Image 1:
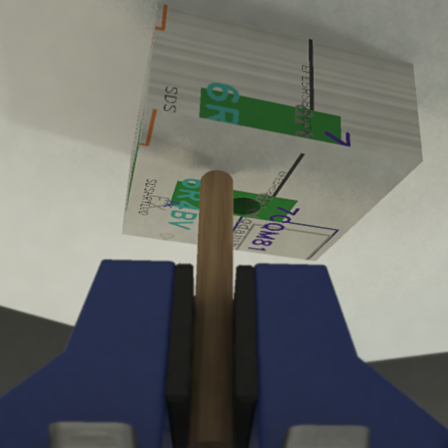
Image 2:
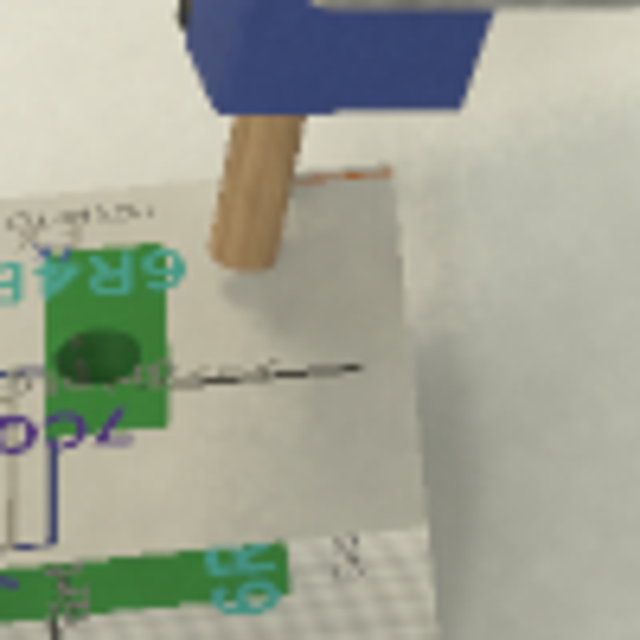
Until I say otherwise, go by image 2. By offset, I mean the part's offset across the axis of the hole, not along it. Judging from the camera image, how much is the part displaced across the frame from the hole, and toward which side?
9.7 mm toward the right
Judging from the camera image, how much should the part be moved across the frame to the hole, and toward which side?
9.7 mm toward the left
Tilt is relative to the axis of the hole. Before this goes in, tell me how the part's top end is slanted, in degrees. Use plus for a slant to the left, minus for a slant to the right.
-15°
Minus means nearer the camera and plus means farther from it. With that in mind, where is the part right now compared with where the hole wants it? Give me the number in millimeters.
+5.7 mm
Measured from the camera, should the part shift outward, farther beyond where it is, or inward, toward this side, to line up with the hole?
Inward
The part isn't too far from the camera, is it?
Yes, it is.
